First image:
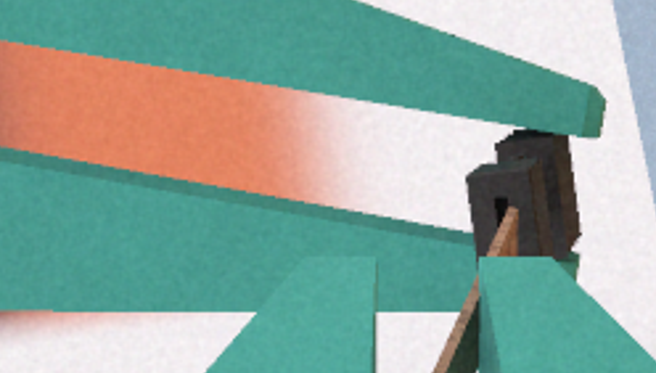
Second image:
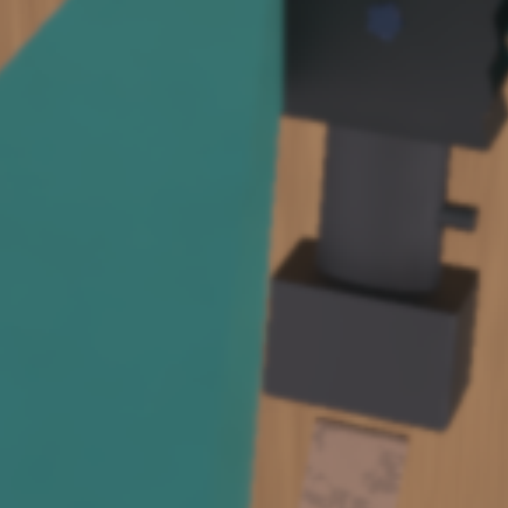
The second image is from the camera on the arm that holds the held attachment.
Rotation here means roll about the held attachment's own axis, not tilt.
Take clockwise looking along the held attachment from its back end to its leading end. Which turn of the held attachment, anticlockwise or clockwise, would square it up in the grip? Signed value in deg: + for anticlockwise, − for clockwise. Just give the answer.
16
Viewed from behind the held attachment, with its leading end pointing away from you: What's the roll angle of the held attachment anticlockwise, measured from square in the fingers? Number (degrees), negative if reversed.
-16
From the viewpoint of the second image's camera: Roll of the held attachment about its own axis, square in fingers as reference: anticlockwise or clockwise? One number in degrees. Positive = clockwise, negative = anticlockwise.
16
